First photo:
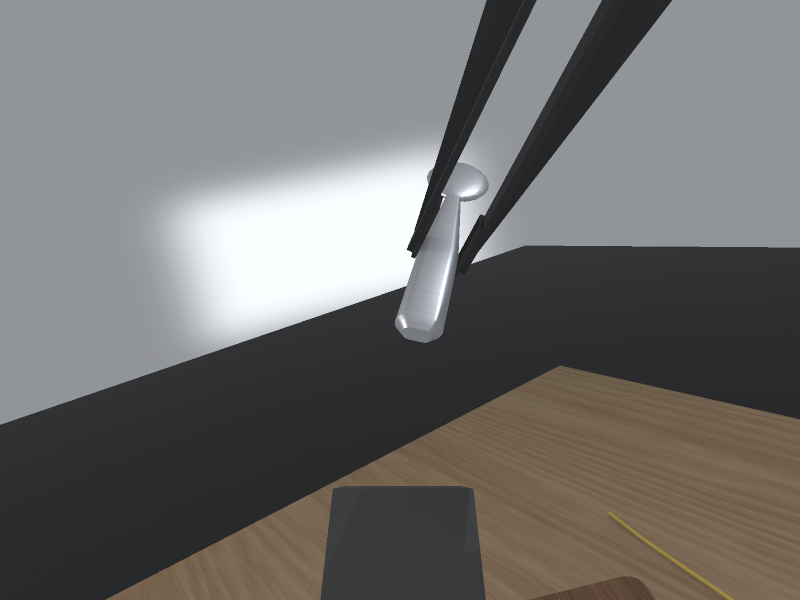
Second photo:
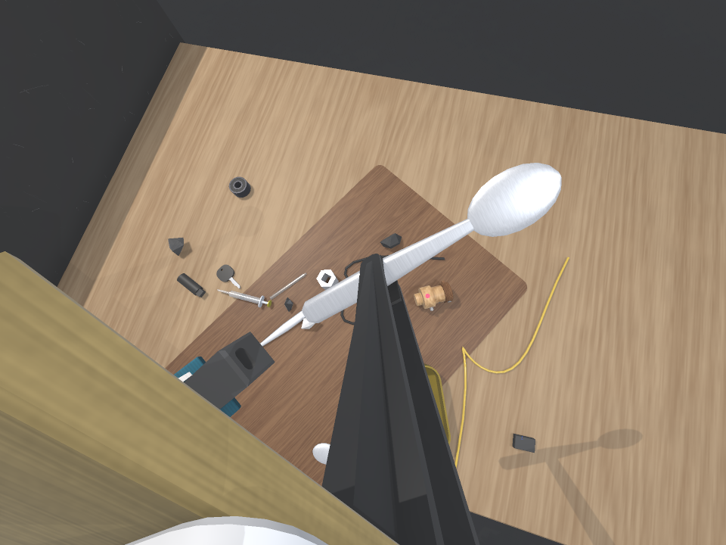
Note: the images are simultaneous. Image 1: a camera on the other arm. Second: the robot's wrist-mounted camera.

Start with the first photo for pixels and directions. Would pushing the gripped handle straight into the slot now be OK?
Not yet. Swing the gripped handle's back end 10° left and 4° closer to the camera, pivoting on its leading end. Turn it 8° clockwise, as seen from its back end. Move the gripped handle 0.42 cm left and 0.15 cm farther from the camera. Then guide it straight in.
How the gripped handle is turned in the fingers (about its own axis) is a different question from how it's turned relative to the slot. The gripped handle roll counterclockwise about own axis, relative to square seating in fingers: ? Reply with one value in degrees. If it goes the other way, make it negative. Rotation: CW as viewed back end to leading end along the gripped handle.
-14
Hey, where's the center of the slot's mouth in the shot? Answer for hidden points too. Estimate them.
(401, 509)
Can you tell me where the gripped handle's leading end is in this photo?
(416, 335)
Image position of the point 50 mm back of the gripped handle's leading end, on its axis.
(439, 251)
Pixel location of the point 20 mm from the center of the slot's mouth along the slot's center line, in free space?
(401, 433)
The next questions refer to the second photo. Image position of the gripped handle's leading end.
(306, 315)
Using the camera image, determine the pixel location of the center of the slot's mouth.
(245, 358)
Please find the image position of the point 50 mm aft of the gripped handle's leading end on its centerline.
(383, 272)
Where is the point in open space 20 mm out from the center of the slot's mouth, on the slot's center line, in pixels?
(265, 341)
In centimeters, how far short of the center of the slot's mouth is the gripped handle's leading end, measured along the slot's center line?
5.42 cm
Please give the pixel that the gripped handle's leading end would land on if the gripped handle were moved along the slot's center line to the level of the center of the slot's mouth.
(248, 365)
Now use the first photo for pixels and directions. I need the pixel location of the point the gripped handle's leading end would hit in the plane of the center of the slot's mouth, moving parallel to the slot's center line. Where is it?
(421, 504)
